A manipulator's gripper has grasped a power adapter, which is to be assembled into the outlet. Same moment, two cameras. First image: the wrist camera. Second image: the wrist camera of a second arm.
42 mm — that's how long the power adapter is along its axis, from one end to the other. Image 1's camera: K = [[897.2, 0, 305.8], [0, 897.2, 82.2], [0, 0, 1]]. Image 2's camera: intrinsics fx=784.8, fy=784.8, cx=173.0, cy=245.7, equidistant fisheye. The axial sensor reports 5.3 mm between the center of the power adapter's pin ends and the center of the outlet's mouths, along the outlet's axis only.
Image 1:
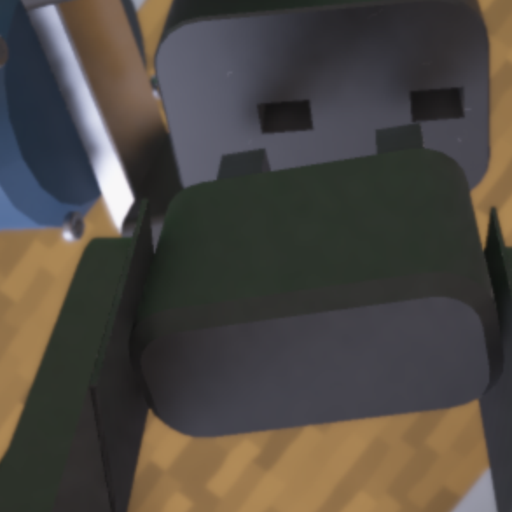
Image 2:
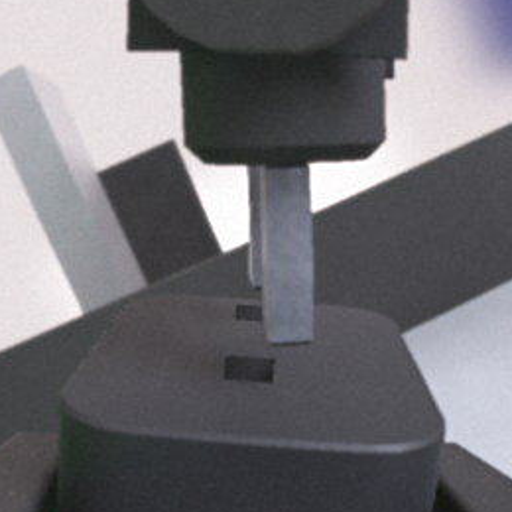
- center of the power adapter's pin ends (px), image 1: (322, 149)
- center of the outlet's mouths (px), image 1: (360, 110)
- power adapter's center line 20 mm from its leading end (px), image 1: (319, 235)
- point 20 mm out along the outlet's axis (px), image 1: (365, 200)
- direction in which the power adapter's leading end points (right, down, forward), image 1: [0.04, -0.46, 0.89]
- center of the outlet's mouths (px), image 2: (252, 337)
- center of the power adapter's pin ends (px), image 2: (276, 307)
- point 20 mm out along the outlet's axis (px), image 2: (264, 165)
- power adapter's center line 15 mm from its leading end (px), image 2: (273, 167)
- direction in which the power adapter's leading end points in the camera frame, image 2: [0.04, 0.98, 0.17]
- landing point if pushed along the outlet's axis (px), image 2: (272, 354)
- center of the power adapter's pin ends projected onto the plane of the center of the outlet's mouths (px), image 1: (322, 127)

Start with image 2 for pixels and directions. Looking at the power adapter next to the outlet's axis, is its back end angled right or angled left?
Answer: left

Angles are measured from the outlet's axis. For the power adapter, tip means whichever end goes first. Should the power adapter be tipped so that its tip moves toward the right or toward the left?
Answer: Its tip should move toward the left.

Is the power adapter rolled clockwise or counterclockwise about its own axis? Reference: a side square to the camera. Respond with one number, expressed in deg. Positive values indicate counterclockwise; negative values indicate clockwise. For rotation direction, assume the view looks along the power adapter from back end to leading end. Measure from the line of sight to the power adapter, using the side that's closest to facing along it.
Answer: 5

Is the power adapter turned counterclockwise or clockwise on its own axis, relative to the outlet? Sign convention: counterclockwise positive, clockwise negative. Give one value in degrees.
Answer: 6

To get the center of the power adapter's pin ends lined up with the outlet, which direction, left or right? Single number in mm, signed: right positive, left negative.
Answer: -2

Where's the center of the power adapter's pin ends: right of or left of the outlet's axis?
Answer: right

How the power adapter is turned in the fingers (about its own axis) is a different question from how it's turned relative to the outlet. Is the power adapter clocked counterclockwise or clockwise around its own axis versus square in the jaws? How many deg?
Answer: counterclockwise, 13°

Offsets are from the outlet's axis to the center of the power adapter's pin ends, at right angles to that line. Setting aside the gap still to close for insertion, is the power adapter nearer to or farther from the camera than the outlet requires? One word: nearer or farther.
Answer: nearer
